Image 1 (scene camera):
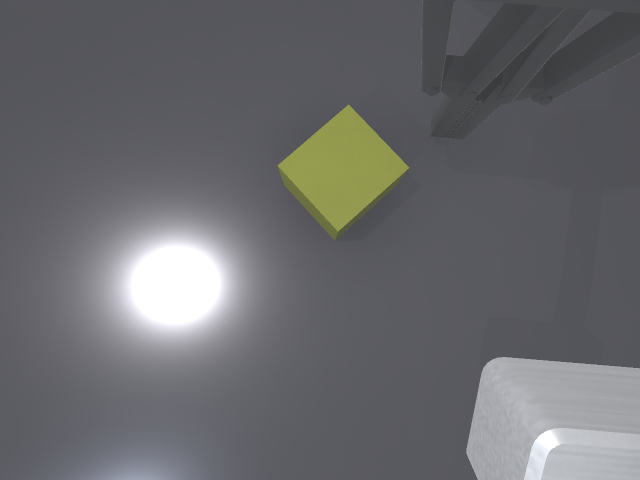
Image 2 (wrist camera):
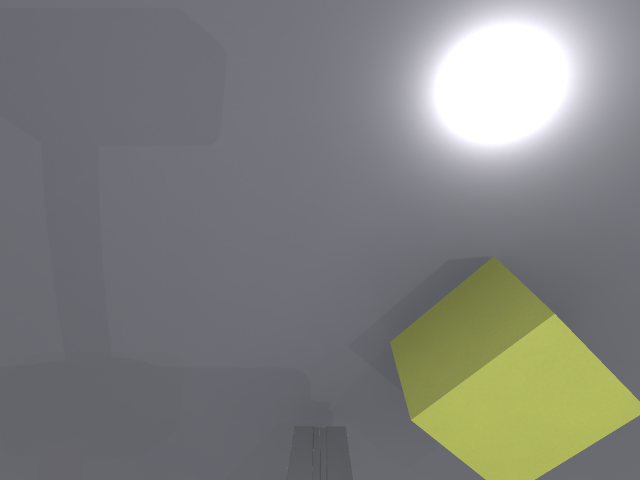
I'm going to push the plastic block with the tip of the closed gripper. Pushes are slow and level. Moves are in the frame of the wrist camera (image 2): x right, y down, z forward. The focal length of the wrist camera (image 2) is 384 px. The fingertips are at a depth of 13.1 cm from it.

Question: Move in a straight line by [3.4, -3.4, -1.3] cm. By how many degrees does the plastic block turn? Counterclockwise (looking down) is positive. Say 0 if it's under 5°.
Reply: -27

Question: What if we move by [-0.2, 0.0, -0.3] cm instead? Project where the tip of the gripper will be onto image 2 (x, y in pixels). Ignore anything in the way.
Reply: [313, 442]

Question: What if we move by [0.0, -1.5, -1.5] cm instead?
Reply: [320, 413]

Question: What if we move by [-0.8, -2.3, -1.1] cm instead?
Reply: [293, 381]
